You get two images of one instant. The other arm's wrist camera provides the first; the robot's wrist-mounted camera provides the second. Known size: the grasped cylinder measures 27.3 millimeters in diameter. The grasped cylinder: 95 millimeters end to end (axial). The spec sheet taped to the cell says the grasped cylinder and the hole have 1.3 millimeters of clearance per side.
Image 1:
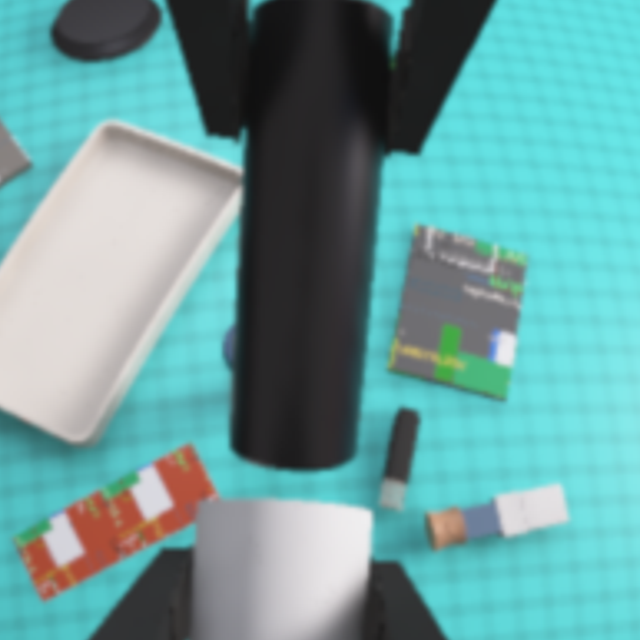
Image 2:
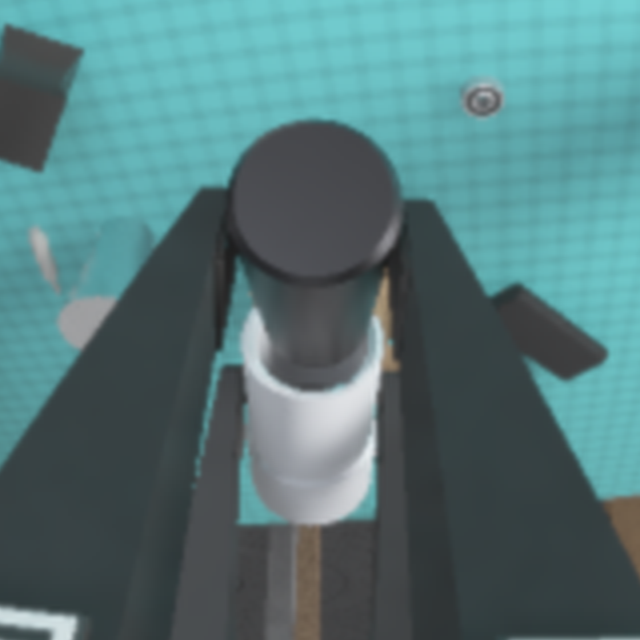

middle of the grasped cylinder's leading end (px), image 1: [292, 454]
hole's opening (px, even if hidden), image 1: [284, 507]
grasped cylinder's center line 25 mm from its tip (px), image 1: [300, 338]
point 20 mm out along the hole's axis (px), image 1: [290, 415]
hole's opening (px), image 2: [312, 339]
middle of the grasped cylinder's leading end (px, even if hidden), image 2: [316, 315]
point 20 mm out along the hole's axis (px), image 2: [312, 293]
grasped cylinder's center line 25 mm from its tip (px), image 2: [315, 294]
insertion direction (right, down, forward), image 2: [-0.02, 0.59, 0.81]
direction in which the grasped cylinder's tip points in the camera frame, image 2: [-0.01, 0.20, 0.98]
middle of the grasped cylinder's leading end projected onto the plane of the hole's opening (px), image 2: [315, 340]
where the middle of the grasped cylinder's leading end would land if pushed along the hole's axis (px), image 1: [289, 507]
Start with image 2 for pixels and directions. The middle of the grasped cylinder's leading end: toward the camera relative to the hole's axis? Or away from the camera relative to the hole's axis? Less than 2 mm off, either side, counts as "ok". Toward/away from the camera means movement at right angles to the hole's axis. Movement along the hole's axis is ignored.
ok
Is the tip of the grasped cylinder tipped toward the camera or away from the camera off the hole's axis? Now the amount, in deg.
25 degrees away
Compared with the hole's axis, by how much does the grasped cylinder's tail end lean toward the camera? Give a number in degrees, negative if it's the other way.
25
